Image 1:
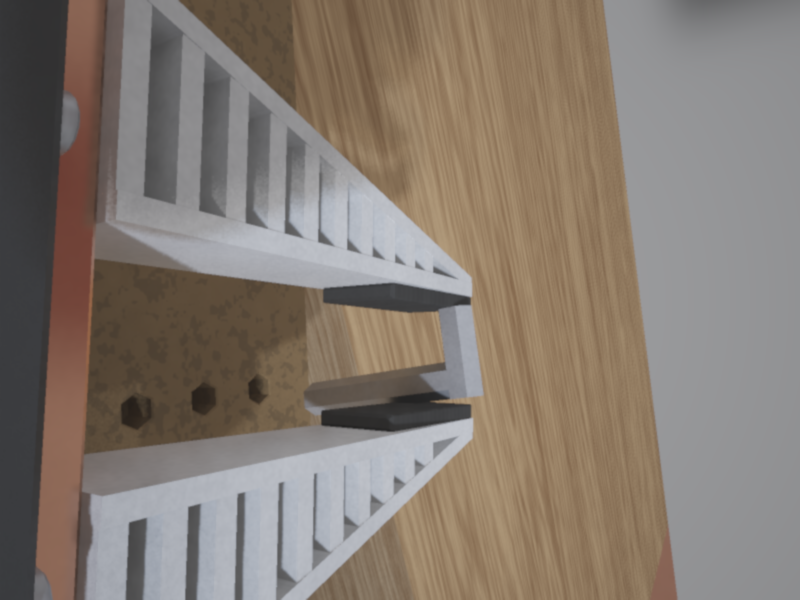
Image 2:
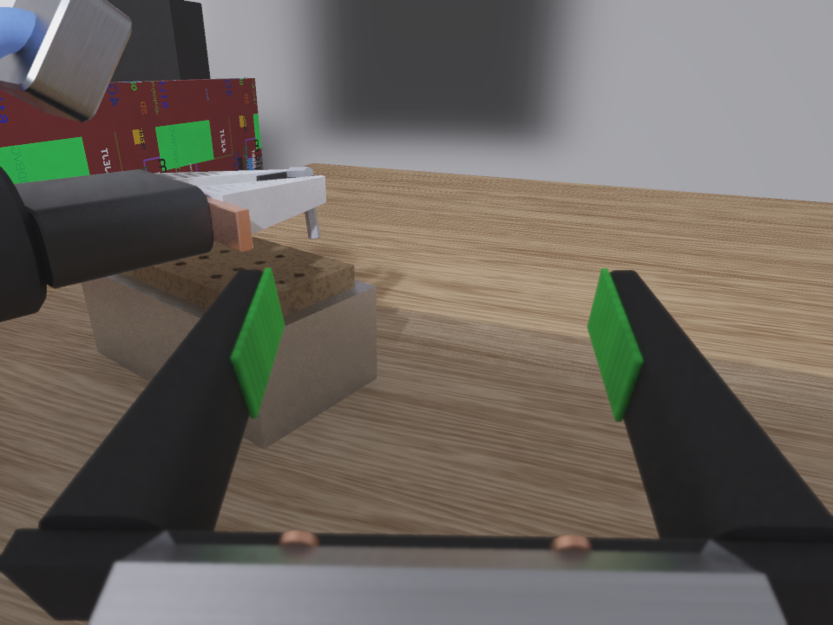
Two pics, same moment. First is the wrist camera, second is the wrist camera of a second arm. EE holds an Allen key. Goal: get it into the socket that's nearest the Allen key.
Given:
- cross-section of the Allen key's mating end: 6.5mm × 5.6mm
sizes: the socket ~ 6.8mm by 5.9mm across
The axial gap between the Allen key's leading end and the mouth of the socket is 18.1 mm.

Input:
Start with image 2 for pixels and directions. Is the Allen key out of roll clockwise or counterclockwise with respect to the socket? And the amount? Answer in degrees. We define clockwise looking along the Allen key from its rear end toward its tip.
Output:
5.4° clockwise

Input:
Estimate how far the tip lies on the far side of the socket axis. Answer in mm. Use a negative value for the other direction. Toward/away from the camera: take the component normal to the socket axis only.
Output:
-2.8

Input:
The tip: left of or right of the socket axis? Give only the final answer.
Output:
left

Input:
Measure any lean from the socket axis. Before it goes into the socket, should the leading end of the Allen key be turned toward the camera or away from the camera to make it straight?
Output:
away

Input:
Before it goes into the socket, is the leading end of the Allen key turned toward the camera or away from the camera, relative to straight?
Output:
toward

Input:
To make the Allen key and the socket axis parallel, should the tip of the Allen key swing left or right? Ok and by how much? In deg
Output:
5.1° left

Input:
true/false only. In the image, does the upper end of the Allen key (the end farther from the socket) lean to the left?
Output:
true
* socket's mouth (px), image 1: (259, 388)
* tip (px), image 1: (312, 399)
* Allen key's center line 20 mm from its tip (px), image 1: (393, 388)
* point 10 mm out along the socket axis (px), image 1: (292, 390)
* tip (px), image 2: (314, 238)
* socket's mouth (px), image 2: (318, 267)
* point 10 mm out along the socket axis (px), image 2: (317, 250)
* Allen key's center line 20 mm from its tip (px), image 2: (309, 201)
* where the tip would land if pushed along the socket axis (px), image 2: (316, 269)
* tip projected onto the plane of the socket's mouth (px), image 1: (249, 395)
